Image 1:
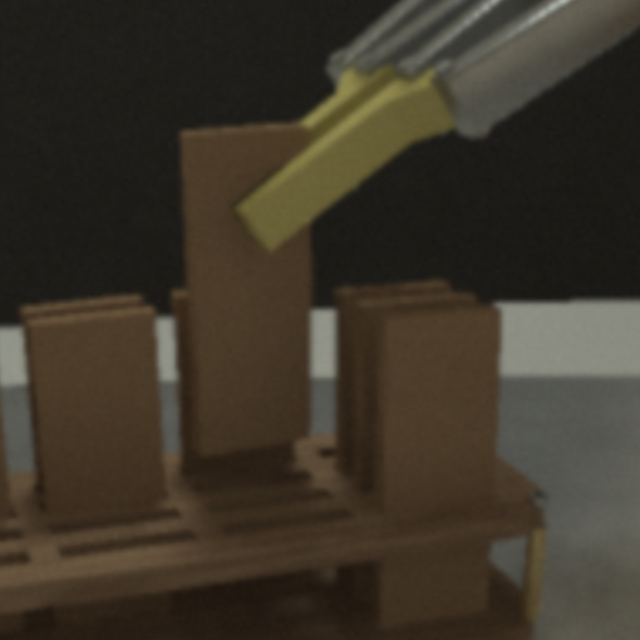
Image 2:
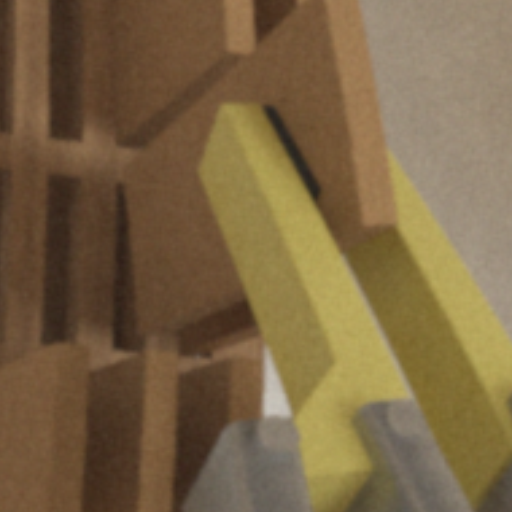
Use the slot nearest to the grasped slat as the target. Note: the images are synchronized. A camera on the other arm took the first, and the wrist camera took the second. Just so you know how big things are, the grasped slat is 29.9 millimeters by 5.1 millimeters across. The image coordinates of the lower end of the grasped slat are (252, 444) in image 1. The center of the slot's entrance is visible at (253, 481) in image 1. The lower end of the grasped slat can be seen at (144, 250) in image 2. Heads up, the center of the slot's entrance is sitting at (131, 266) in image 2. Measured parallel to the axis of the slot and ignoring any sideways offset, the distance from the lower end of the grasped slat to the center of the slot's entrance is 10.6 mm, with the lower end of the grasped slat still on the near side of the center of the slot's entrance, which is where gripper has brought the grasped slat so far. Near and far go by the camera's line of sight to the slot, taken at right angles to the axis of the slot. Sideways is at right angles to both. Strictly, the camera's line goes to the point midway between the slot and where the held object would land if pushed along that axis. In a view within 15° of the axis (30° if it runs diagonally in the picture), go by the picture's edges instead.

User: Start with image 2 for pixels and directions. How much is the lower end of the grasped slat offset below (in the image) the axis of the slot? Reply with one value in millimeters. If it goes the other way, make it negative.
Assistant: -1.4
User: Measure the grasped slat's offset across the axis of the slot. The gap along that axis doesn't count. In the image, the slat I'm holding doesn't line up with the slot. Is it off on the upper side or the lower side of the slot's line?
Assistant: upper
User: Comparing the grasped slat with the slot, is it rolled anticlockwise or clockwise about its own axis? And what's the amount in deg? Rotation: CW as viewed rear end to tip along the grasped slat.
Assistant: 7 degrees anticlockwise
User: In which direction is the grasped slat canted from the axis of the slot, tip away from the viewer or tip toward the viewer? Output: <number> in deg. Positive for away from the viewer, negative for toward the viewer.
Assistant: 2
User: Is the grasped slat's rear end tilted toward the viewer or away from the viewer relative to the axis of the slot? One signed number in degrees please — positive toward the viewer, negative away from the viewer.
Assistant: 2
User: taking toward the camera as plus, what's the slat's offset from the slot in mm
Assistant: +1.2 mm
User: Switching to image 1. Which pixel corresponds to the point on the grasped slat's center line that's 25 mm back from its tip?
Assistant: (251, 348)
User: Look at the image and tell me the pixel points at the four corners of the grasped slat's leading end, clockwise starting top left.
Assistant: (192, 450), (301, 431), (310, 438), (200, 457)
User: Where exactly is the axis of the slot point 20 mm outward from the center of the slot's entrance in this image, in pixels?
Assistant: (251, 406)
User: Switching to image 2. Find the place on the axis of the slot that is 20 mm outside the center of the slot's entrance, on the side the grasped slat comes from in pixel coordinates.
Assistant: (175, 241)
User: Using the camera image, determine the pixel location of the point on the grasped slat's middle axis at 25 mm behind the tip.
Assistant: (198, 214)
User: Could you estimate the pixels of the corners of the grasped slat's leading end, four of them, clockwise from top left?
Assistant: (122, 167), (149, 167), (165, 334), (138, 336)
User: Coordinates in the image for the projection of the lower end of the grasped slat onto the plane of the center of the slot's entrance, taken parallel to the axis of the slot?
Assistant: (122, 263)
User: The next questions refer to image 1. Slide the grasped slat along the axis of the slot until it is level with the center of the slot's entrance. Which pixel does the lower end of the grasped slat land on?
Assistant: (253, 484)
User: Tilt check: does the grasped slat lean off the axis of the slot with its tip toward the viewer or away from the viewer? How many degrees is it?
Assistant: 2 degrees away
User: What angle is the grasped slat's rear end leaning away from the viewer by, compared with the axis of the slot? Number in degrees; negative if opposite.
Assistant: -2
